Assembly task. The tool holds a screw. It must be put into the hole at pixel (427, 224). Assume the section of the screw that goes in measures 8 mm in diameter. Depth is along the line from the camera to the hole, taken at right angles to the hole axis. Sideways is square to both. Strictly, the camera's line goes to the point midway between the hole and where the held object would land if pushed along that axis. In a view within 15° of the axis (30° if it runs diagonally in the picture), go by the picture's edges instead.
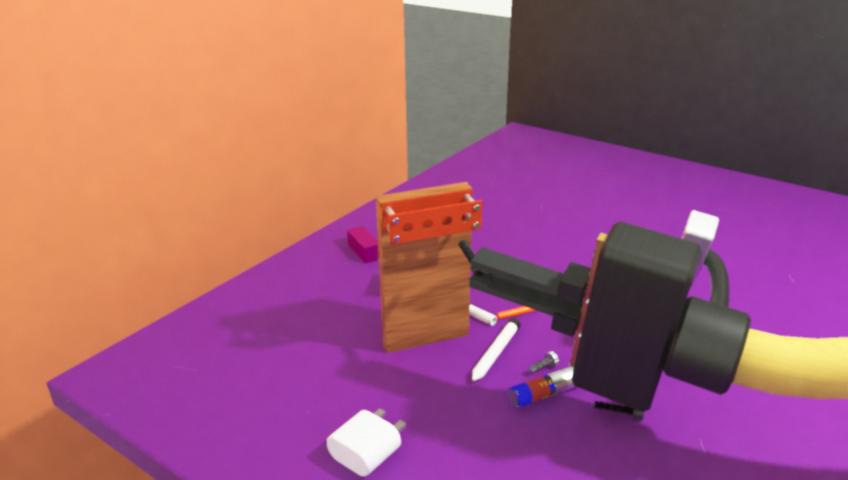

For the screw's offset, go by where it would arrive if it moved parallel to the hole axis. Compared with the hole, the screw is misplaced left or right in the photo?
Right
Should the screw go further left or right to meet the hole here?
left
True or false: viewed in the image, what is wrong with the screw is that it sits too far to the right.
True
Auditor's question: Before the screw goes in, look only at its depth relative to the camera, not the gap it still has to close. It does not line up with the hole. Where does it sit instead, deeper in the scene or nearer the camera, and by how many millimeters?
Deeper in the scene, 30.3 mm
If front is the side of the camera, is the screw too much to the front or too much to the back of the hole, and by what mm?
Too much to the back, 30.3 mm.
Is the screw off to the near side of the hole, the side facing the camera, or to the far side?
far
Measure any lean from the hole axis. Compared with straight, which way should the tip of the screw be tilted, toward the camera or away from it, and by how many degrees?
Away from the camera, 6.9°
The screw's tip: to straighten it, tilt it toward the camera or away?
Away, by 6.9°.
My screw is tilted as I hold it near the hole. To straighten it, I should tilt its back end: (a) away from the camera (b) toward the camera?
b
